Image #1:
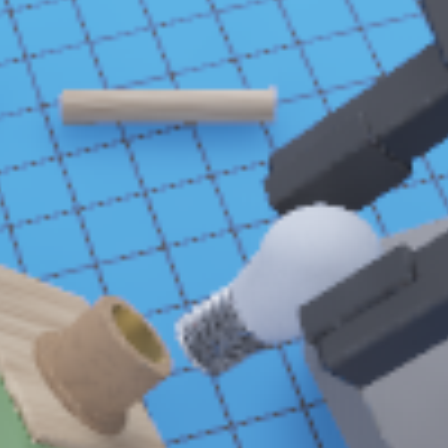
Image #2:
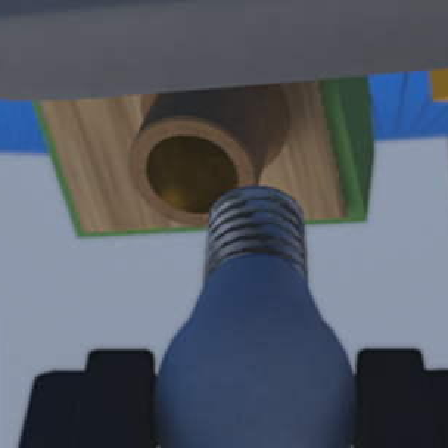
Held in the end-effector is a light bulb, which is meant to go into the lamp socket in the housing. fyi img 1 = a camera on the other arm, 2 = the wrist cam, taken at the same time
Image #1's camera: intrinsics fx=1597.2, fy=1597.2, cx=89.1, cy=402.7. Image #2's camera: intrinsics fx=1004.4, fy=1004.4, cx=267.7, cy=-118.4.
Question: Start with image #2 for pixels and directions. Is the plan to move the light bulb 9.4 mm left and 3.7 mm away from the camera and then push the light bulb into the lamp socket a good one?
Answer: No. Tilt the light bulb's back end 10.6° left, pivoting on its leading end. Then make that move, and slide it straight in.
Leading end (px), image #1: [198, 347]
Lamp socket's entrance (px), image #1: [138, 333]
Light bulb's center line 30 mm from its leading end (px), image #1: [347, 252]
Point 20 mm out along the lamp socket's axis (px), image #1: [226, 258]
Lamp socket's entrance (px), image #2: [191, 174]
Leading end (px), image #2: [255, 221]
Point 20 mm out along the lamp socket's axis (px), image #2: [148, 287]
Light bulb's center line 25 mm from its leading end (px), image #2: [255, 403]
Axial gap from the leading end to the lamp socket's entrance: 8.5 mm
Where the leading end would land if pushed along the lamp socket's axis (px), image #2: [268, 176]
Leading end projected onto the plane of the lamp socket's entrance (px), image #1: [160, 379]
